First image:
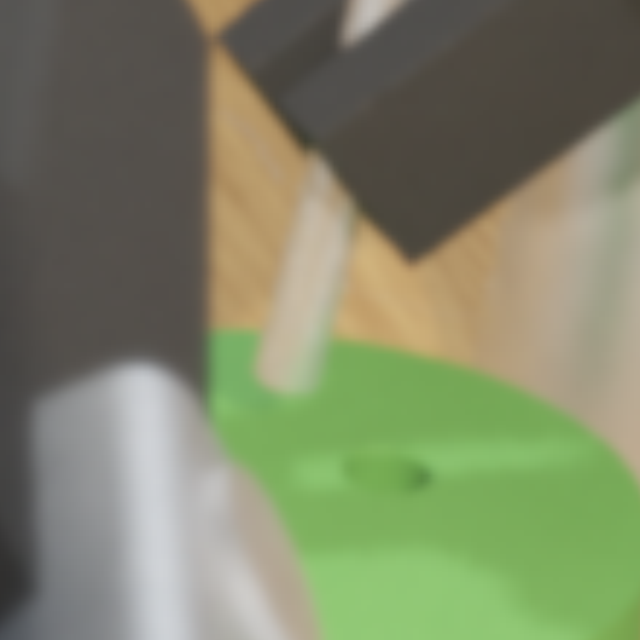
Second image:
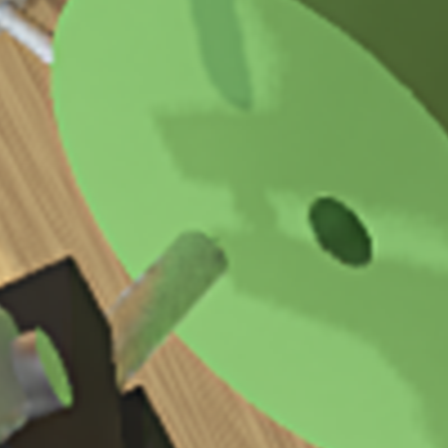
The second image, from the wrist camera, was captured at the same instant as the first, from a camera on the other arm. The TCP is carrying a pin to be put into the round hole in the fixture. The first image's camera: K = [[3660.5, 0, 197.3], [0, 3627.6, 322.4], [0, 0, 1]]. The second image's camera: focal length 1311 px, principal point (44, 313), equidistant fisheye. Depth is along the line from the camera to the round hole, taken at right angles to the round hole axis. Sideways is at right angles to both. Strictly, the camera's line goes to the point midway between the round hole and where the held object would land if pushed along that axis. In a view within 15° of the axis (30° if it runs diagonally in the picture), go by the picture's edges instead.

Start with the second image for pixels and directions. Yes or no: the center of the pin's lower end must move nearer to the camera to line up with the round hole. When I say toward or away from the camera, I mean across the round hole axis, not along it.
yes
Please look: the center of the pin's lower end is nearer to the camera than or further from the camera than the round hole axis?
further
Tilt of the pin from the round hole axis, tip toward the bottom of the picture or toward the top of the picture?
up
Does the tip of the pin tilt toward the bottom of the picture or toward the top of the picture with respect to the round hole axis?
up
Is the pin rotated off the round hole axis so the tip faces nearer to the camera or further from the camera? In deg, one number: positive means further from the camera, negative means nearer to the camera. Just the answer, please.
+9
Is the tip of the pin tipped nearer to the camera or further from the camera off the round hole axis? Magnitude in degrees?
further, 9 degrees
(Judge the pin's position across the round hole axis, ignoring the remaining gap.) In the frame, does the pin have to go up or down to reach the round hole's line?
It has to go down in the frame.
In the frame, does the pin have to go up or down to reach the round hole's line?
It has to go down in the frame.
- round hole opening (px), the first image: (386, 470)
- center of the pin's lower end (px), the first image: (283, 384)
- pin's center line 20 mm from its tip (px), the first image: (339, 175)
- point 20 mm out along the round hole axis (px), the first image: (406, 268)
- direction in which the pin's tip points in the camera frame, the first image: [-0.23, 0.90, 0.37]
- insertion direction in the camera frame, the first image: [-0.06, 0.89, 0.45]
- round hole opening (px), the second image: (338, 231)
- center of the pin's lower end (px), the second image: (205, 250)
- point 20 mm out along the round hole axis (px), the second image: (199, 360)
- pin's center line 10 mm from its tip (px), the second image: (147, 313)
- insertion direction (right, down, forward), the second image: [0.72, -0.60, 0.36]
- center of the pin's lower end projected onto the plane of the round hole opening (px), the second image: (262, 201)
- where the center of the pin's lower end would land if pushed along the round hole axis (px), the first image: (276, 470)
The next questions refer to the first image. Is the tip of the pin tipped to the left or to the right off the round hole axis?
left
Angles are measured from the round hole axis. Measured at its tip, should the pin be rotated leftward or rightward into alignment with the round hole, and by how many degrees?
Rightward, 9°
